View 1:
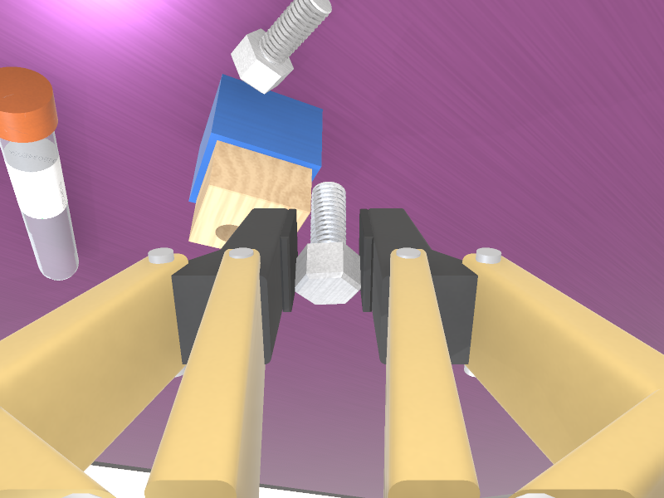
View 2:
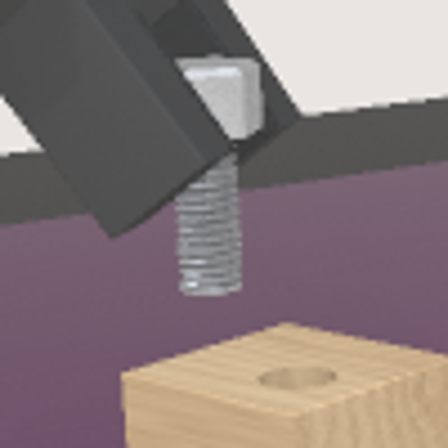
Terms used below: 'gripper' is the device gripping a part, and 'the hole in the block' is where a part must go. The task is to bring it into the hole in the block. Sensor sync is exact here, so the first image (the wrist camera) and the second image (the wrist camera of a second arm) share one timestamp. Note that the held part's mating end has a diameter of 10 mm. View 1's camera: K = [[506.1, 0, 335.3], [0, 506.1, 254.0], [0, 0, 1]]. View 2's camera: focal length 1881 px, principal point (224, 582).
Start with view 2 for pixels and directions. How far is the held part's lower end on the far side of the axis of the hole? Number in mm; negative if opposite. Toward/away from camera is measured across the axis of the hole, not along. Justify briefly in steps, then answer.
View 2: tip at (211, 288), hole at (297, 377)
View 1: tip at (328, 192), hole at (231, 233)
Let g be the gap along the axis, d the offset away from view 2's camera, and s the offset to the right in view 2
s ≈ -11.6 mm
In view 2 it looks 14.1 mm out along the axis: 0.96 g + 0.28 d + 0.01 s = 14.1
In view 1 it looks 25.8 mm across the axis (right is positive): 0.81 d + 0.58 s = 25.8
Solving: g = 3.1 mm, d = 40.2 mm
=> 40.2
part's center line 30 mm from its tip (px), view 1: (327, 281)
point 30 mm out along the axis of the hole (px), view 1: (220, 314)
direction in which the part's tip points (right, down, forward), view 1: [0.00, -0.84, 0.55]
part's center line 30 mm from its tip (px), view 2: (200, 85)
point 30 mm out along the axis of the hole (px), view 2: (289, 149)
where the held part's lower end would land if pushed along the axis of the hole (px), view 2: (212, 308)
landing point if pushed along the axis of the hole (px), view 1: (328, 183)
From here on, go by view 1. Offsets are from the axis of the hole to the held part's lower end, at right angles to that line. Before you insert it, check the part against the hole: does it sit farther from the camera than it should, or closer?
Closer
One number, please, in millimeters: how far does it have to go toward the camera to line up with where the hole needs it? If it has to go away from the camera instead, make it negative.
-29.9 mm
